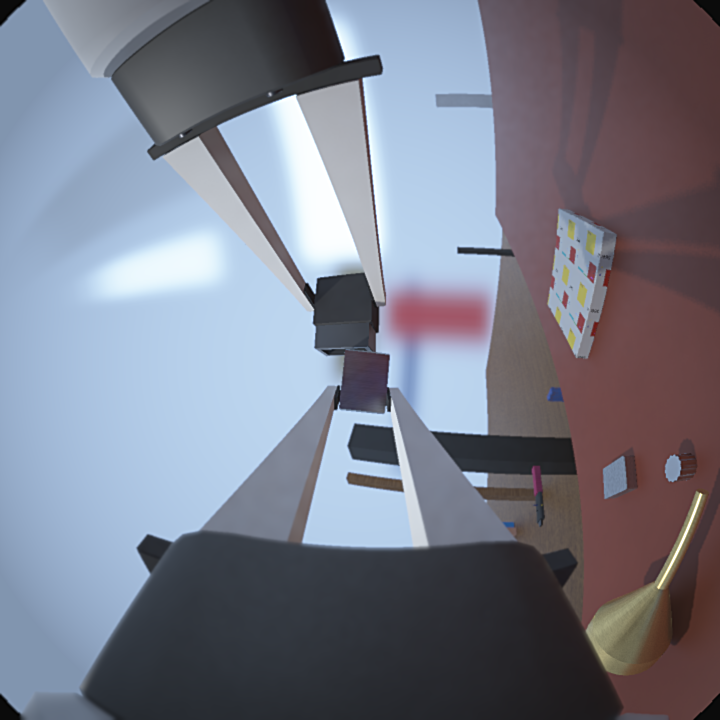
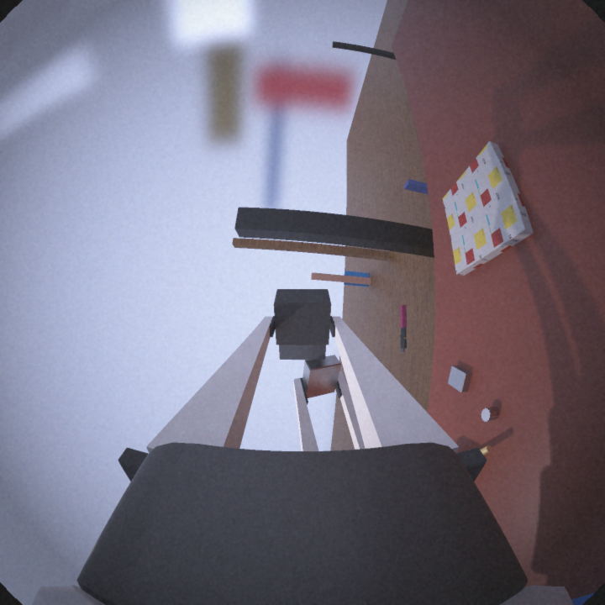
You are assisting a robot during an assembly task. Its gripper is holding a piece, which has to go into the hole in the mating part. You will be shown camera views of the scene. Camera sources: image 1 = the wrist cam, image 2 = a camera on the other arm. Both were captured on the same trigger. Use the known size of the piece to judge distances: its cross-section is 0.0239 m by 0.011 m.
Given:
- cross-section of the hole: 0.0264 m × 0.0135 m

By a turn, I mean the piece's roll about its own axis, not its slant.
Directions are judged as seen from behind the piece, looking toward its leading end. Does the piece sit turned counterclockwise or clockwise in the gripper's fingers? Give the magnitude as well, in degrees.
5° clockwise
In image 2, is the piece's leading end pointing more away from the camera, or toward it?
toward
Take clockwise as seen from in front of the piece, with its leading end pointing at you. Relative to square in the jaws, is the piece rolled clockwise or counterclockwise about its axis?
counterclockwise
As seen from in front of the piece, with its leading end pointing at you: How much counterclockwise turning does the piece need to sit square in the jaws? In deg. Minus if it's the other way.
-5
